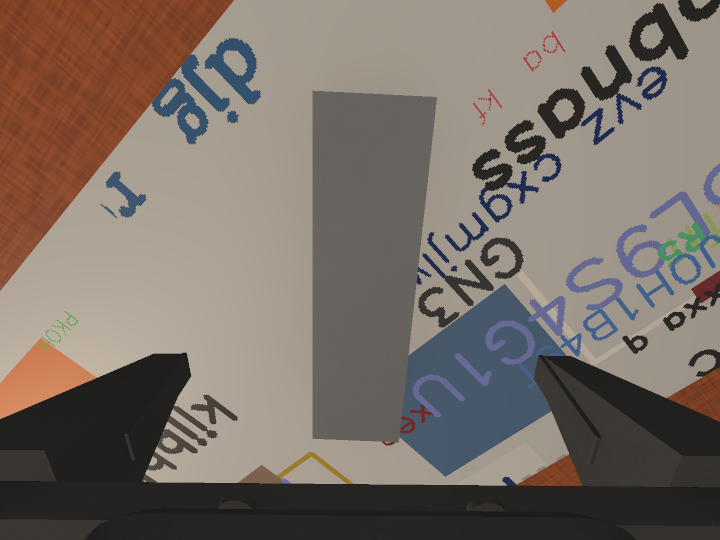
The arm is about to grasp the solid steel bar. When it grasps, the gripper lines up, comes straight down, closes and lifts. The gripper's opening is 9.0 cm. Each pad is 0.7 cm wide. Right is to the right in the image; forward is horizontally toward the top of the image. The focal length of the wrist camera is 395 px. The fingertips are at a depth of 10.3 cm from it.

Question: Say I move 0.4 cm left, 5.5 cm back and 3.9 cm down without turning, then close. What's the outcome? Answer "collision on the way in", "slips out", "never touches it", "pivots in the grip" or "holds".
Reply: pivots in the grip
